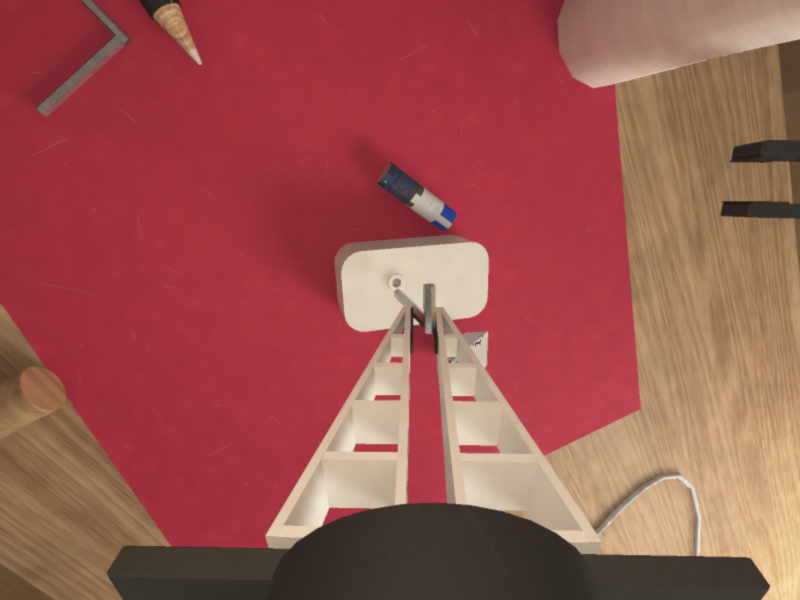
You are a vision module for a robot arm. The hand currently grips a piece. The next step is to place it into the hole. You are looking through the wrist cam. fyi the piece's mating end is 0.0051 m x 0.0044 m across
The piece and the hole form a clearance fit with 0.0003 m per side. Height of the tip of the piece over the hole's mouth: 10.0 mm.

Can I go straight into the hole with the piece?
No. Move the piece 2.1 mm right and 2.9 mm up in the image. Then guide it straight in.
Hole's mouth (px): (396, 282)
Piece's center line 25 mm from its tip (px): (411, 307)
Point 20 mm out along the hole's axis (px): (406, 292)
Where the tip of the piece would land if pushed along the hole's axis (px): (393, 288)
